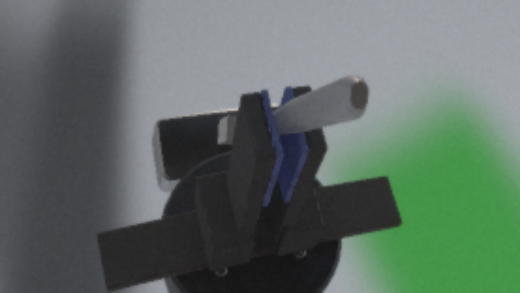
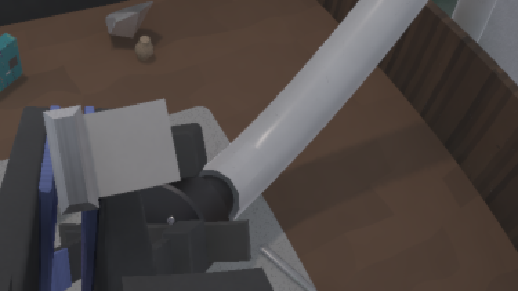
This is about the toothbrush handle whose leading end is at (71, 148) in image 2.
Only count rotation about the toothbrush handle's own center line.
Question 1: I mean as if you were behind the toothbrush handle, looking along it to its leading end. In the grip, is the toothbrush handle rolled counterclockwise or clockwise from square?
counterclockwise
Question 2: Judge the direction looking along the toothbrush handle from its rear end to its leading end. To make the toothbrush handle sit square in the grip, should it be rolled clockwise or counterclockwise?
clockwise
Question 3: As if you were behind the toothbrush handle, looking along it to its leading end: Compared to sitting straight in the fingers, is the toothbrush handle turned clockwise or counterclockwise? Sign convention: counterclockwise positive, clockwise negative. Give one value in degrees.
+12
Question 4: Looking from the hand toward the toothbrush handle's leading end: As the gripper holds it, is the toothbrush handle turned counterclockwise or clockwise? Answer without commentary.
counterclockwise
